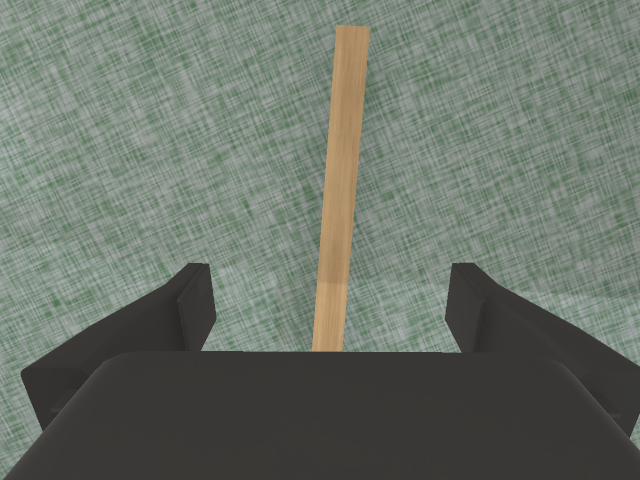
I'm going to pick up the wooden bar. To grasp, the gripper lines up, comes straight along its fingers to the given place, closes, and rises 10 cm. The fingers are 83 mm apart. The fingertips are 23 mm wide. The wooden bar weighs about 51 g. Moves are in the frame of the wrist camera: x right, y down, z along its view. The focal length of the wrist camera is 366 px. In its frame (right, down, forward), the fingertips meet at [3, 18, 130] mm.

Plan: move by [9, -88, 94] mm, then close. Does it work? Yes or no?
No

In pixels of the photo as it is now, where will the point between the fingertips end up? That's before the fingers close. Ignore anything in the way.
[340, 126]

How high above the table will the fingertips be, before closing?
25 mm

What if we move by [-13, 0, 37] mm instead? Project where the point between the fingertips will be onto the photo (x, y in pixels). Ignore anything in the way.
[299, 280]

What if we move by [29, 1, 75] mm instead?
[377, 274]

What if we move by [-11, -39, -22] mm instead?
[293, 169]

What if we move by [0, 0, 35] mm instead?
[327, 280]
